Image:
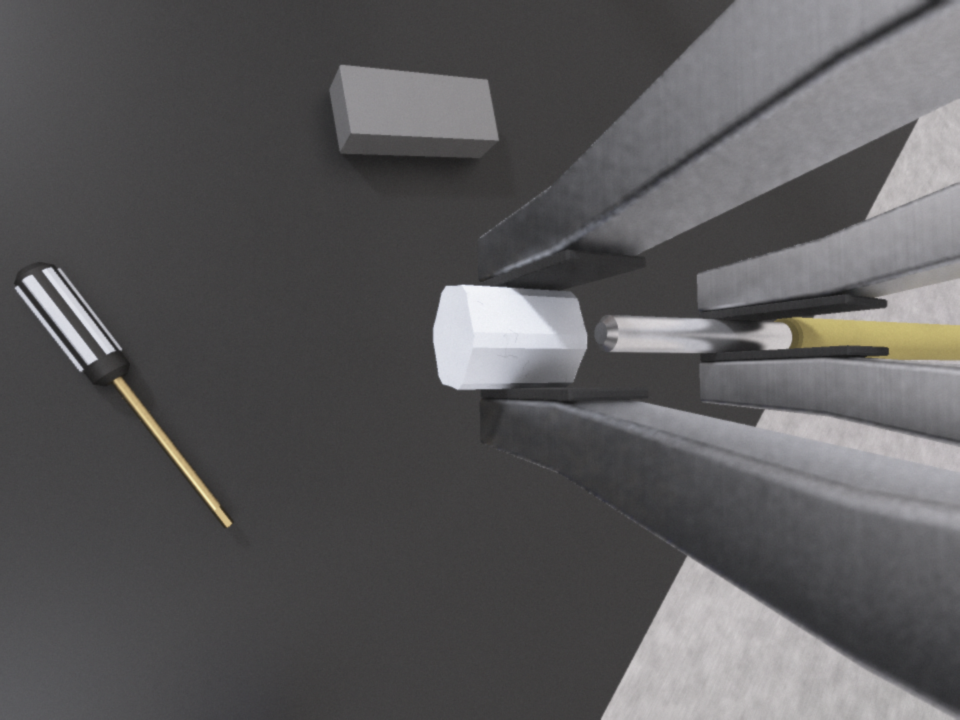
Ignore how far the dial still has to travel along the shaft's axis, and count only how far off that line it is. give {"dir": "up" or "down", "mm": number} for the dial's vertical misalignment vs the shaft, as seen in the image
{"dir": "down", "mm": 1.2}
